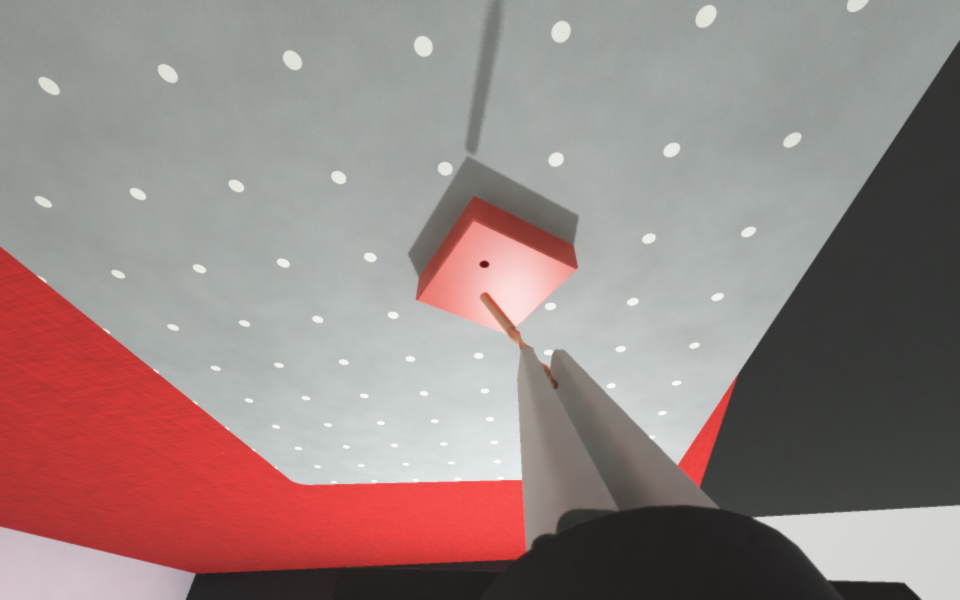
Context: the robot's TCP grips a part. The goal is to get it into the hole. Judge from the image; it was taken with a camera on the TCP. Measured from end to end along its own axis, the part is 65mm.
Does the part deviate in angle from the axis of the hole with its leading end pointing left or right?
Left
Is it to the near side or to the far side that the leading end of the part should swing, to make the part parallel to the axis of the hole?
Near side
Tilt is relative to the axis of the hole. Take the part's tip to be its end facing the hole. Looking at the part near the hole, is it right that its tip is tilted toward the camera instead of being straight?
No
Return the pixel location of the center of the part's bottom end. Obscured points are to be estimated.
[484, 296]
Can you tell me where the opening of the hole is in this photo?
[484, 264]
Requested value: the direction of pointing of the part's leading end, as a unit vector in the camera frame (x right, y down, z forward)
[-0.37, -0.49, 0.79]
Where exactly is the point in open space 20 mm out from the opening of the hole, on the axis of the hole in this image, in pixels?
[484, 294]
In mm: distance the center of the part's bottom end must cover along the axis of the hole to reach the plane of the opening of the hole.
23 mm
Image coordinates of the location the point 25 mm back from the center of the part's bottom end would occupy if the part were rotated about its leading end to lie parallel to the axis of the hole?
[483, 340]
